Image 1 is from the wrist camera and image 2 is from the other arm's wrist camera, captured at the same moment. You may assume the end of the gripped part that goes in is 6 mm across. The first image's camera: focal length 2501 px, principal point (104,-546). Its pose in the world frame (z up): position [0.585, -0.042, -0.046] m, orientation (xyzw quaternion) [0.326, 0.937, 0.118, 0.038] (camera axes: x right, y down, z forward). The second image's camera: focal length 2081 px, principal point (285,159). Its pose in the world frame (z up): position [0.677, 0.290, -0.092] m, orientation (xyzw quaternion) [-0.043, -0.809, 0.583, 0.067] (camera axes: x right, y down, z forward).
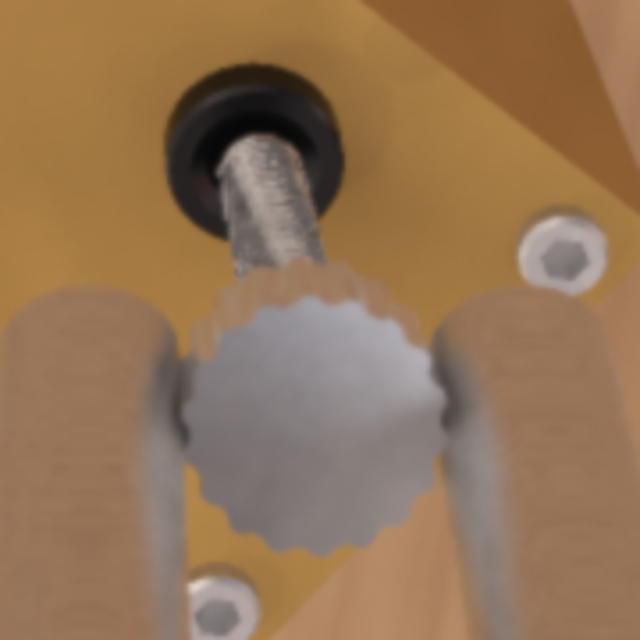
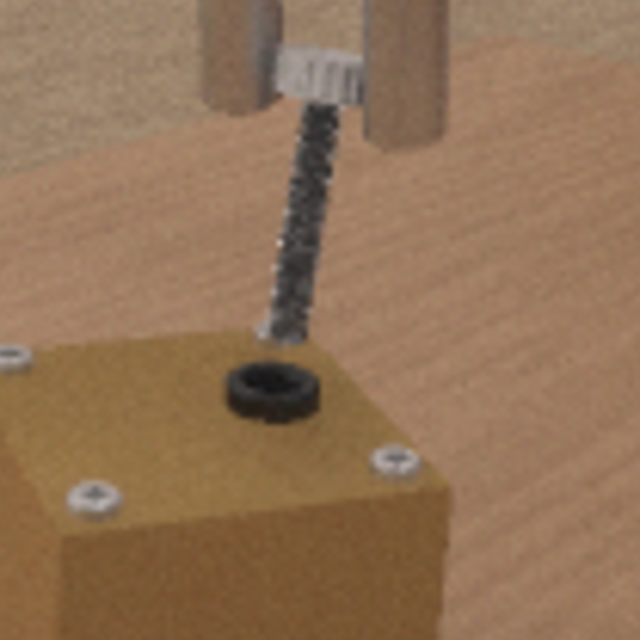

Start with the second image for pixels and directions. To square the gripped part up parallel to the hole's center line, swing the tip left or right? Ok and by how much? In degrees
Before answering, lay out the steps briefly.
Tip at (285,339)
30 mm back along its center line: (320,120)
If it were straight, that would be at (298,126)
The difference has a component of 21.6 px right
At about 7.66 px/mm, that's 21.6 / 7.66 = 2.8 mm
Its back end leans asin(2.8 / 30) = 5° that way, so its tip points left
=> right, 5 deg
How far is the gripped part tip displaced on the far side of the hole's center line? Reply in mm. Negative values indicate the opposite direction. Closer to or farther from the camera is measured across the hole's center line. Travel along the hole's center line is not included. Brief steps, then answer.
The second image: tip at (285,339), hole at (273,379)
The first image: tip at (261,174), hole at (255,168)
Let g be the gap along the axis, d the offset away from the second image's camera, and s the offset to the right in the second image
s ≈ 1.2 mm
In the second image it looks 5.3 mm out along the axis: 0.91 g + 0.41 d = 5.3
In the first image it looks 0.4 mm out along the axis: 0.51 g - 0.8 d - 0.31 s = 0.4
Solving: g = 4.9 mm, d = 2.1 mm
=> 2.1
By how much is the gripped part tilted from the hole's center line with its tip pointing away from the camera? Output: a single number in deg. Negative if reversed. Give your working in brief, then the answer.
If it were straight, the gripped part would be seen about 67° from end-on
It's seen about 76° from end-on
Its back end leans 76 - 67 = 9° away from the camera, so its tip points towards the camera
=> -9
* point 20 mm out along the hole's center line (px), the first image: (275,333)
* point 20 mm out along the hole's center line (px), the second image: (282,239)
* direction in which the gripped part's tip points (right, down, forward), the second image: [-0.15, 0.98, 0.15]
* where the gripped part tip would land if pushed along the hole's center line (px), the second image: (283,373)
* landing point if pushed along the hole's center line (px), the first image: (257,138)
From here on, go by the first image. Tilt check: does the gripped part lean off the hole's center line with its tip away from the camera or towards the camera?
away
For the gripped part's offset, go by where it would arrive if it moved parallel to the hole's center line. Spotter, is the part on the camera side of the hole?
Yes
